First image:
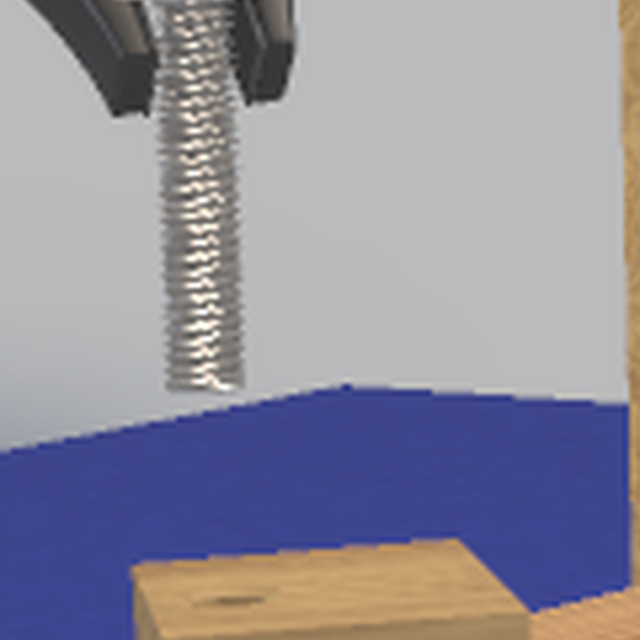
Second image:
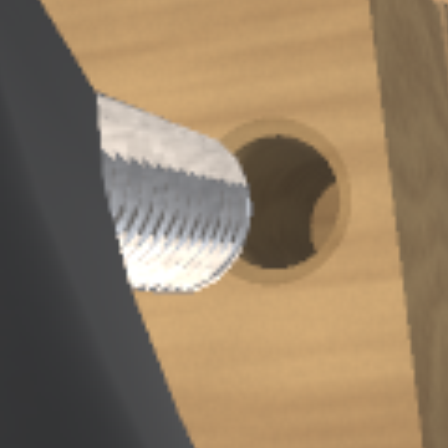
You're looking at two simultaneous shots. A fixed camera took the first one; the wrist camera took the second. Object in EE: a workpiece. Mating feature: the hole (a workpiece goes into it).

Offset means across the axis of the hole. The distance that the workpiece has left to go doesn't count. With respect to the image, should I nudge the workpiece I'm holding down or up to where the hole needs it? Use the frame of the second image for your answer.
up
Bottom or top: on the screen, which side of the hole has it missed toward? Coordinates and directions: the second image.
bottom
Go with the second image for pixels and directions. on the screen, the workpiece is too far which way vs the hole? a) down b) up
a
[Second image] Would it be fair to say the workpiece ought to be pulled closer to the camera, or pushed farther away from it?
pushed
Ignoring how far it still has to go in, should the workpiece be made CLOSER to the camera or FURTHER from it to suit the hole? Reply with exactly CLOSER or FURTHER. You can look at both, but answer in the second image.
FURTHER
